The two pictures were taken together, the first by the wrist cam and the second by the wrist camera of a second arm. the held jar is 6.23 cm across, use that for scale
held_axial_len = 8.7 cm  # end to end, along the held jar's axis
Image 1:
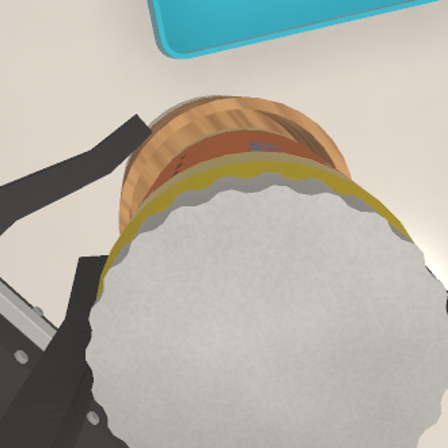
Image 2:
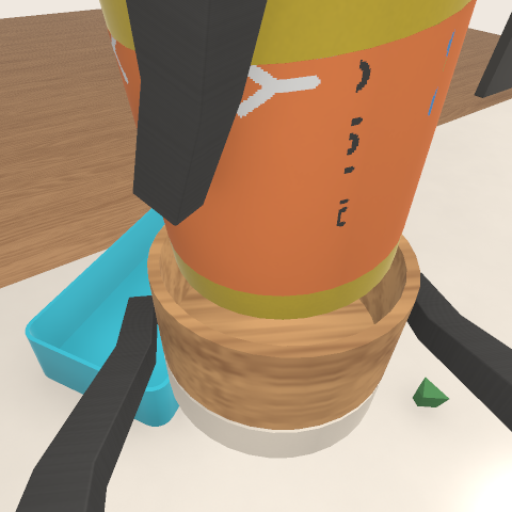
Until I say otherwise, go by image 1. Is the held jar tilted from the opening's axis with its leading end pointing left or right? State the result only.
Right
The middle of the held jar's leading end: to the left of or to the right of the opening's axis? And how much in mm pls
0.0 mm
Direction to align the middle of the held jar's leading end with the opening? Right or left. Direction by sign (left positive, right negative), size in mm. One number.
0.0
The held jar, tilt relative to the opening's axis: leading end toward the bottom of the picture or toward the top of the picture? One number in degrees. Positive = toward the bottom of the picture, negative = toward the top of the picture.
0
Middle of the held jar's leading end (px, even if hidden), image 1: (241, 226)
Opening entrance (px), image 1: (238, 221)
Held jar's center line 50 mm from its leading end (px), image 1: (250, 283)
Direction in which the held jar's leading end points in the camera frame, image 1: [0.10, -0.32, 0.94]
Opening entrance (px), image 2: (278, 251)
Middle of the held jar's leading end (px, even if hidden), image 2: (280, 235)
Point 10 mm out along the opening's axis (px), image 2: (281, 223)
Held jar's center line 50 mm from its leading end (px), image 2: (280, 46)
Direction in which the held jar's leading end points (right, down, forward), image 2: [0.12, 0.62, 0.78]
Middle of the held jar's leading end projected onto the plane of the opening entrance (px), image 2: (279, 251)
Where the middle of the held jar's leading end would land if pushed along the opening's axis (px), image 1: (237, 221)
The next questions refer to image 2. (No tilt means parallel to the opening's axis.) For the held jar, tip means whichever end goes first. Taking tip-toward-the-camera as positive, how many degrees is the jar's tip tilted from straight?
-8 degrees
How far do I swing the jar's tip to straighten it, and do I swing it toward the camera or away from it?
8°, toward the camera
